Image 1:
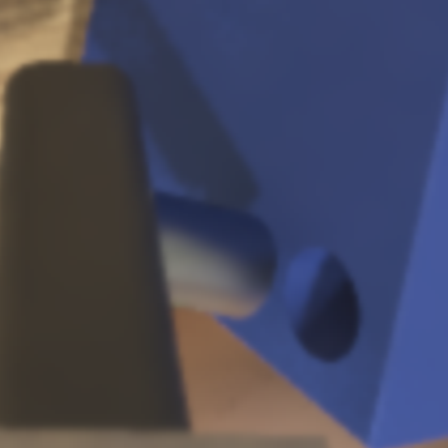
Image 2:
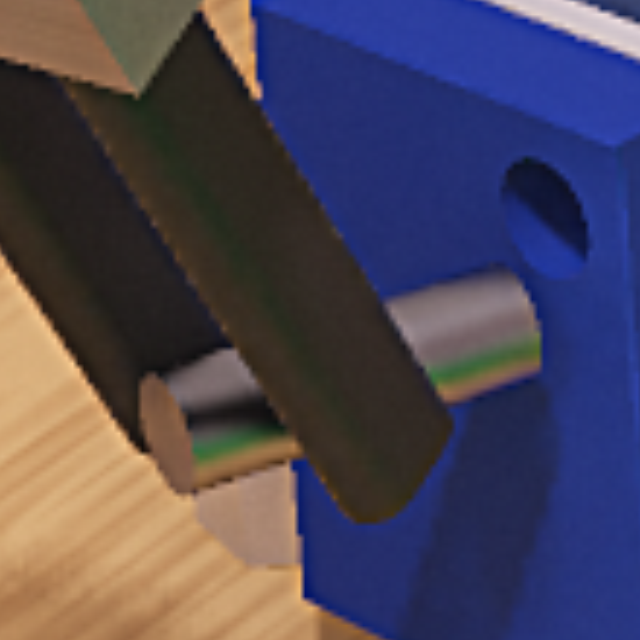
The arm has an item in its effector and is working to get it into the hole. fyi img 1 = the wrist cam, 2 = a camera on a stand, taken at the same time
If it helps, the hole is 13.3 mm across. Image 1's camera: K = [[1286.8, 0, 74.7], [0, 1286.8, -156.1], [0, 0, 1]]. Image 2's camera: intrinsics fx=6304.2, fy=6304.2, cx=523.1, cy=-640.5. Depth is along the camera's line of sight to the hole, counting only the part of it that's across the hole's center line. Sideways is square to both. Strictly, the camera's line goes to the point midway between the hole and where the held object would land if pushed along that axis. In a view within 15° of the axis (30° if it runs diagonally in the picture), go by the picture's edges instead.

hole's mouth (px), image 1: [320, 304]
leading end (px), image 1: [240, 264]
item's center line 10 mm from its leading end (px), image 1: [181, 251]
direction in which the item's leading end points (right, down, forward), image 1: [0.78, 0.33, 0.52]
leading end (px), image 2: [512, 321]
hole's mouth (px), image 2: [545, 219]
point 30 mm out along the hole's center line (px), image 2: [326, 323]
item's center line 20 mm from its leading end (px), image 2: [340, 378]
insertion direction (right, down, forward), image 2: [0.73, -0.26, 0.63]
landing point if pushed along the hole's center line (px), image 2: [547, 303]
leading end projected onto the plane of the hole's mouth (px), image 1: [270, 261]
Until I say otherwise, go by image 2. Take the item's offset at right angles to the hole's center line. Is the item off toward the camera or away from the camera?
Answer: away from the camera
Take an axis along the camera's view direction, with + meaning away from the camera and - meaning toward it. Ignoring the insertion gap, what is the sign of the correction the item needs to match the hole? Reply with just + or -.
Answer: -
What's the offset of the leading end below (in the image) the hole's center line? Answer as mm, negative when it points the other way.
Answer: 7.9
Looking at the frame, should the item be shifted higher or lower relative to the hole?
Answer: Higher
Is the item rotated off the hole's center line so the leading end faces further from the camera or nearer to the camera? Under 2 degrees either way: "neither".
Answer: nearer
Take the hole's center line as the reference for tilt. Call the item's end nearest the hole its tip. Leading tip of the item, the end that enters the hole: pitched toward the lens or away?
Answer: Toward the lens
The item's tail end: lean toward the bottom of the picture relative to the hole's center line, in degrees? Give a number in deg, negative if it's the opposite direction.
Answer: -7
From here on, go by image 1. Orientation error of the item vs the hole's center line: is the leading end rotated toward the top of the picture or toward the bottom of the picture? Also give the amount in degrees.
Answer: 13 degrees down
